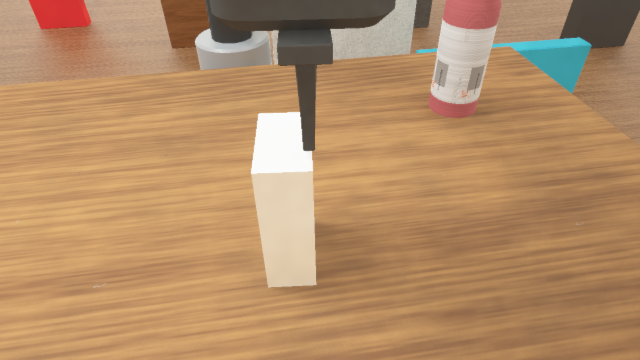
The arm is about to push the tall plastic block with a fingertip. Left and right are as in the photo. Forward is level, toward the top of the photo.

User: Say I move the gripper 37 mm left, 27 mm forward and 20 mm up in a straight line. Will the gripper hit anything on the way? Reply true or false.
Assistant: false
